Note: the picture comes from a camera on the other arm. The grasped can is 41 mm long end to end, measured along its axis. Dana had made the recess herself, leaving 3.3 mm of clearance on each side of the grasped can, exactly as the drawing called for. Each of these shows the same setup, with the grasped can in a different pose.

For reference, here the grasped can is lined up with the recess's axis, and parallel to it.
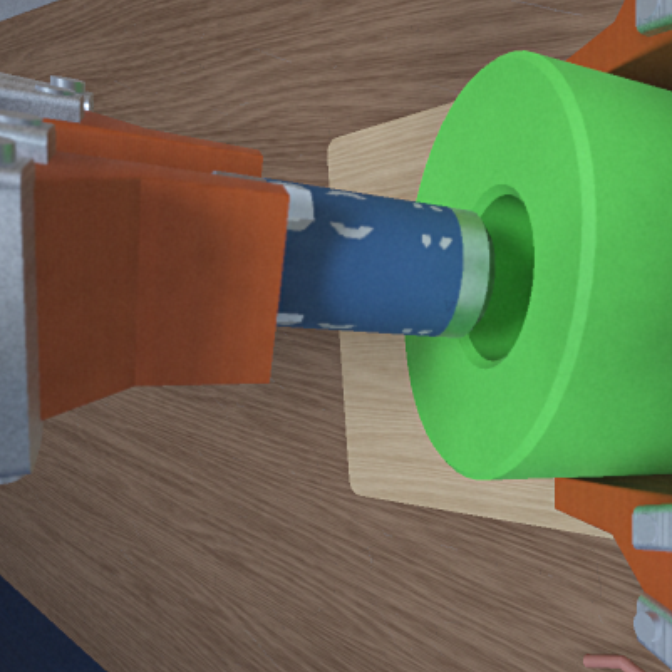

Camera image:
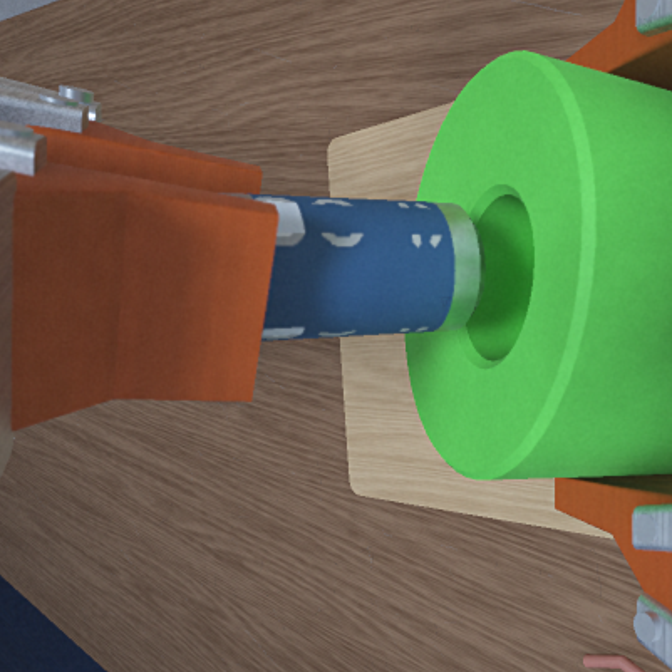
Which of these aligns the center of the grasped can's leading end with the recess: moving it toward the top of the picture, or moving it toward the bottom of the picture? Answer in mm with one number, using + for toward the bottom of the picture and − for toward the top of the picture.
+1.2
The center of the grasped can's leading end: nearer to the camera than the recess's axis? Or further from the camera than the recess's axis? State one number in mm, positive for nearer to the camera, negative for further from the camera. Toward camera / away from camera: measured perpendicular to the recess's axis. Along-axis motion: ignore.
-2.1

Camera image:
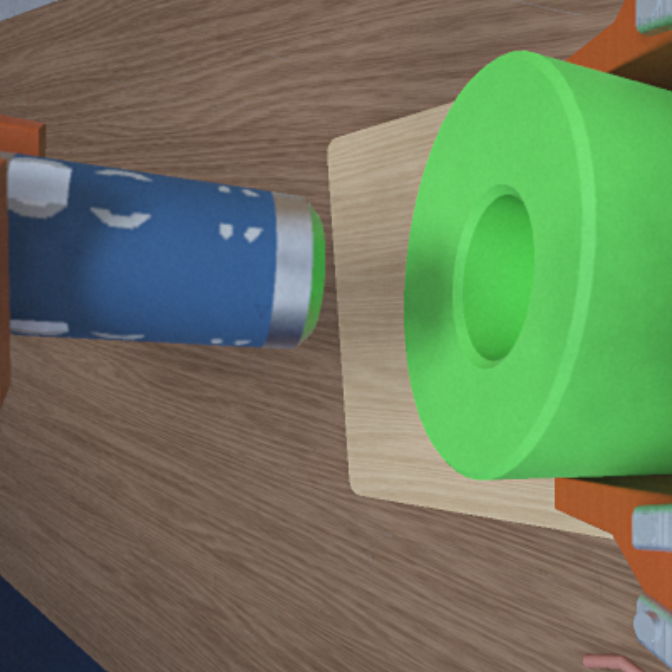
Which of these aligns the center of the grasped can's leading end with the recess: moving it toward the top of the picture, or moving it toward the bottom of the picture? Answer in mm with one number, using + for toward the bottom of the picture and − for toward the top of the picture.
-2.3
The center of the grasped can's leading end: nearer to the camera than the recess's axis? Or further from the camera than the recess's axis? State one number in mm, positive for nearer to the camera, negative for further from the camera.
+7.1

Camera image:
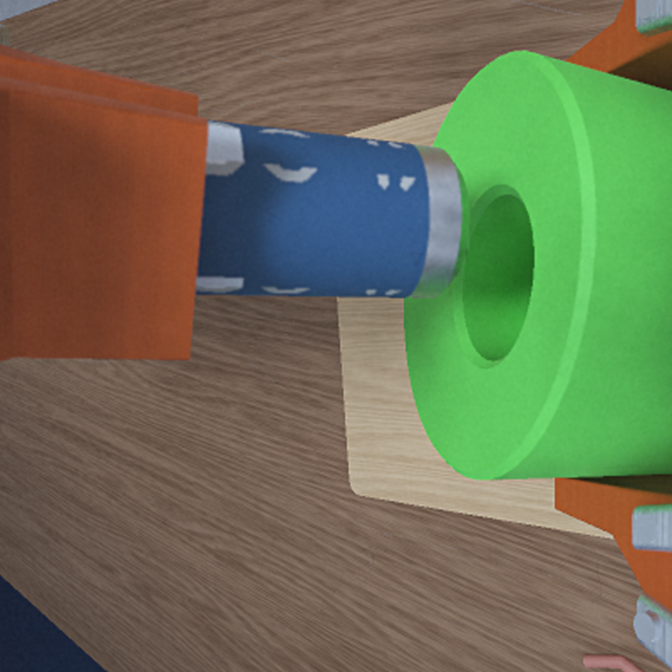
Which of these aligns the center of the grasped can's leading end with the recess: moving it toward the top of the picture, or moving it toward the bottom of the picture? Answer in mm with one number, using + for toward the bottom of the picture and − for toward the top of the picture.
+6.9
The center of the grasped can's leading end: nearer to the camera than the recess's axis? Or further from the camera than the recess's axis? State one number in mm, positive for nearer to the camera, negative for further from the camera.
+10.8

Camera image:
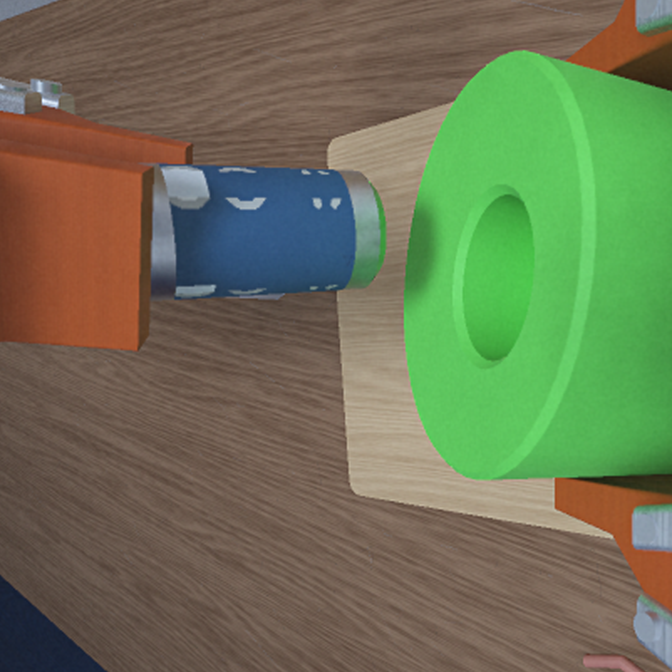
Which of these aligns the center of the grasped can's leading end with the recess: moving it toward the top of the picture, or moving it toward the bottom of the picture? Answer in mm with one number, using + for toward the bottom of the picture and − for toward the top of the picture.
+5.3
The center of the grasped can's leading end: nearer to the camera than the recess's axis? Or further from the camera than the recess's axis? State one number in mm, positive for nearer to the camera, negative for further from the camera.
-19.2

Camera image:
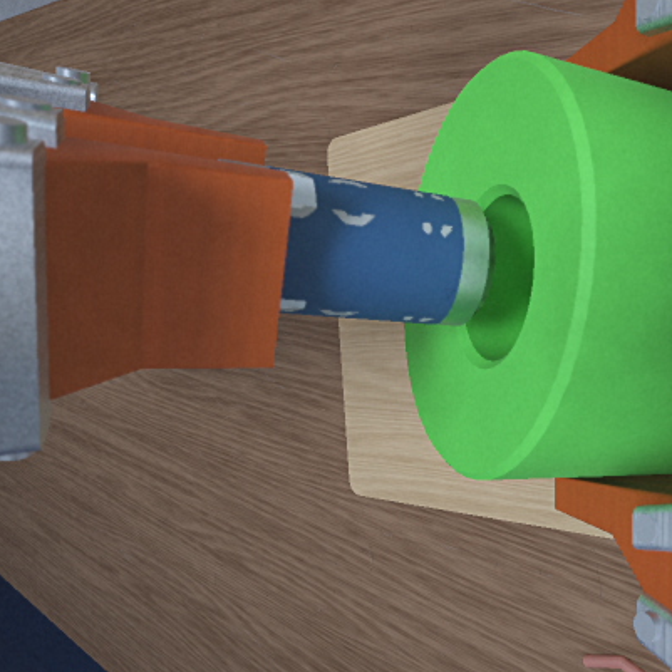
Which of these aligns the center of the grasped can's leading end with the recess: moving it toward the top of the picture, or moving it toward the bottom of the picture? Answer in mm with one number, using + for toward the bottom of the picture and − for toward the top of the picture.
+1.8
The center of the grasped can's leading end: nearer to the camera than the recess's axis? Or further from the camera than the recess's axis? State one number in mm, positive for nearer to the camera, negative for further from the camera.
-1.6
